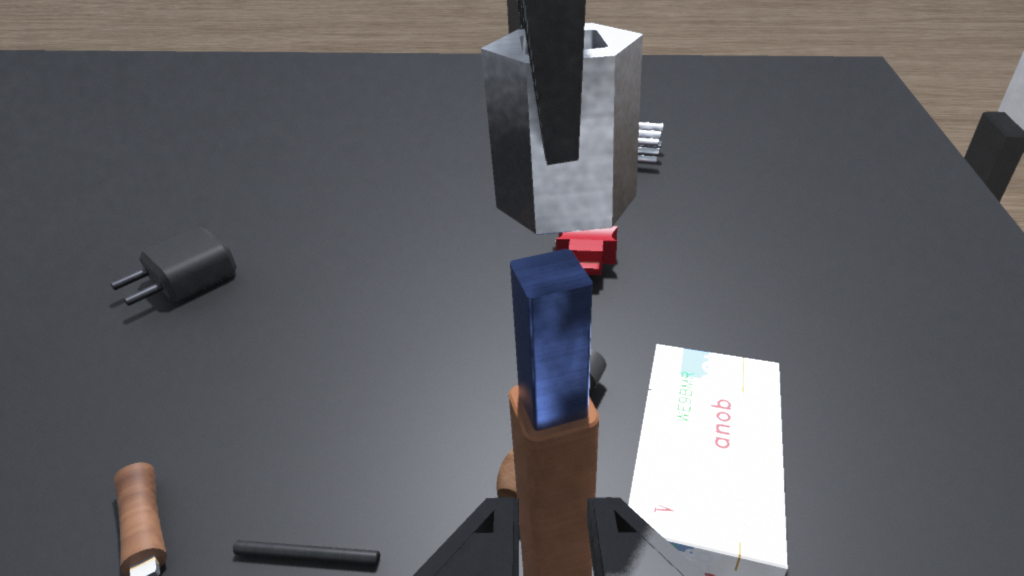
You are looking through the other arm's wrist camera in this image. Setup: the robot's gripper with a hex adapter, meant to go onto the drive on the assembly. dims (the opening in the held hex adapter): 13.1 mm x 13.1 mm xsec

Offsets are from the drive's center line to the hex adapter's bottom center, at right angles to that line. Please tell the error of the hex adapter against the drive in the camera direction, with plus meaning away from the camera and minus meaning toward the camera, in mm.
+5.9 mm
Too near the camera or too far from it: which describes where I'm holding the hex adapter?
Too far from it.
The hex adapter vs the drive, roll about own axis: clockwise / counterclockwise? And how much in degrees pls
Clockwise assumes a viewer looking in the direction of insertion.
13.6° clockwise
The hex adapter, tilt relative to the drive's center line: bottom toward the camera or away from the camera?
Toward
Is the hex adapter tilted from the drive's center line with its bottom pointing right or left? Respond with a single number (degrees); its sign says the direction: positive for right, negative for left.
1.3
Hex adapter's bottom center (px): (566, 203)
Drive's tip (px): (550, 272)
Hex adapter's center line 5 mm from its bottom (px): (565, 178)
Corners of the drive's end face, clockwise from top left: (508, 261), (569, 248), (594, 284), (528, 299)
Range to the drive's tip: 12.0 cm
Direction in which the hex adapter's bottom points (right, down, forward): [0.07, 0.83, 0.56]
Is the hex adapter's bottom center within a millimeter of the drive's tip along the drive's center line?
No
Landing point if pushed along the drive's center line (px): (566, 254)
